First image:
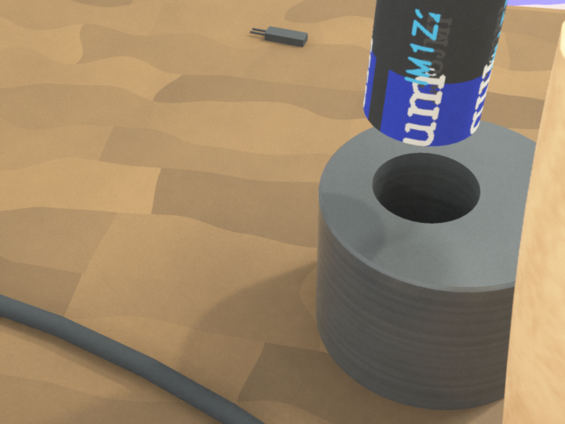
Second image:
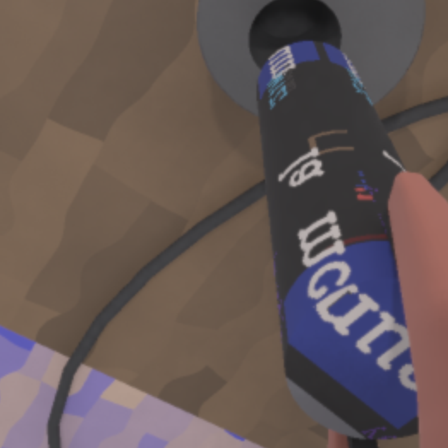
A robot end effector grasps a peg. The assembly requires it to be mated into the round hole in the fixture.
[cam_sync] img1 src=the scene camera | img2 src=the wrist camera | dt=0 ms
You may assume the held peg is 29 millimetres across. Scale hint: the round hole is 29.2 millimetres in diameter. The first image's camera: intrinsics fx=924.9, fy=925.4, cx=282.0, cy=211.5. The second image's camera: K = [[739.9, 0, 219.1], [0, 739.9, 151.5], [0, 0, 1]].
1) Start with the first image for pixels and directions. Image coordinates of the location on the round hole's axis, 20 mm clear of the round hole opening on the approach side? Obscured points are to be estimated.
(433, 127)
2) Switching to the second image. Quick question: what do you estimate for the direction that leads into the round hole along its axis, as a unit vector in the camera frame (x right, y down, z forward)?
[0.02, -0.46, 0.89]
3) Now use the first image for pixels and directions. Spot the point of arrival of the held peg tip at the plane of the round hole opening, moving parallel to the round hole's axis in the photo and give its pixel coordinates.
(411, 195)
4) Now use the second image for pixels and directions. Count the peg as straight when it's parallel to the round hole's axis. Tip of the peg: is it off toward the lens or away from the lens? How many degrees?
Away from the lens, 3°
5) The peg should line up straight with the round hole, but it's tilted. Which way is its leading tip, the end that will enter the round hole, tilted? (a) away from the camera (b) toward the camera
a
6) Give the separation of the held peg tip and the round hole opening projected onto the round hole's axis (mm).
28 mm
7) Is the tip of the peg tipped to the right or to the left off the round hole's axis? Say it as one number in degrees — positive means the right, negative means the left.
-1
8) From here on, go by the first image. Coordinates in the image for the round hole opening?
(426, 186)
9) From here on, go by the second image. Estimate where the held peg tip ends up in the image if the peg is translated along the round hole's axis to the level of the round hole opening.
(299, 56)
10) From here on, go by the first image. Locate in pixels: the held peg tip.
(421, 110)
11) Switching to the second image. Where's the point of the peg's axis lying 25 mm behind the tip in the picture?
(317, 124)
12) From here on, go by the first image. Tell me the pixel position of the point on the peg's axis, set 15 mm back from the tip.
(430, 58)
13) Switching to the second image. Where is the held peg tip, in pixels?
(307, 90)
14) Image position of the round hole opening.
(294, 39)
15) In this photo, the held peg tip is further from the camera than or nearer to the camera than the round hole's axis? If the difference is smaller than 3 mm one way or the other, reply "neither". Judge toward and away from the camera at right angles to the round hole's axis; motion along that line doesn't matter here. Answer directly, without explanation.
further
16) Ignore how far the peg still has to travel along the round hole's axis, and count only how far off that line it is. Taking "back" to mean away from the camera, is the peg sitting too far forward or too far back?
too far back
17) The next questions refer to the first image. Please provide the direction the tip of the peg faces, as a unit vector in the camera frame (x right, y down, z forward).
[-0.05, 0.75, 0.67]
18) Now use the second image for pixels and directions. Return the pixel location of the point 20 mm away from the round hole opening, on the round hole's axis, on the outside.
(300, 62)
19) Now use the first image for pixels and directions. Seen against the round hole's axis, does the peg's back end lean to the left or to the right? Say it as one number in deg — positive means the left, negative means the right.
-3
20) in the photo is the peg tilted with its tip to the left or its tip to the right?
left
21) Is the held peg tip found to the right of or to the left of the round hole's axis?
left
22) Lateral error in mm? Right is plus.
-4 mm
